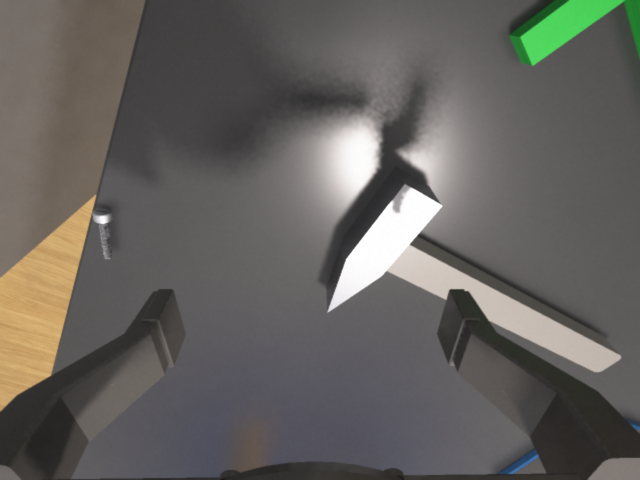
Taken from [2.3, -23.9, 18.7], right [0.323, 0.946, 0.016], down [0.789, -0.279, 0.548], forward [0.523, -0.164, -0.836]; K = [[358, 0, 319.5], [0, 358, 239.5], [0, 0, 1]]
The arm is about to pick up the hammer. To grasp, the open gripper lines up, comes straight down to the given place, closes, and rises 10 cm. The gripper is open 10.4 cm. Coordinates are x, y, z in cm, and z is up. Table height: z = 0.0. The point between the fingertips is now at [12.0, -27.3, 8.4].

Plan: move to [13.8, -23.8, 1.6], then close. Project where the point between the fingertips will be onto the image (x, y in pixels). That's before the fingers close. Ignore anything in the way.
[382, 233]

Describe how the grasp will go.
It's held firmly, and lifts cleanly.

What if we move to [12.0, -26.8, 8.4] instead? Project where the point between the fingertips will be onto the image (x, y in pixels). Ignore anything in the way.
[325, 309]

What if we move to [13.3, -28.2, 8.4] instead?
[303, 339]
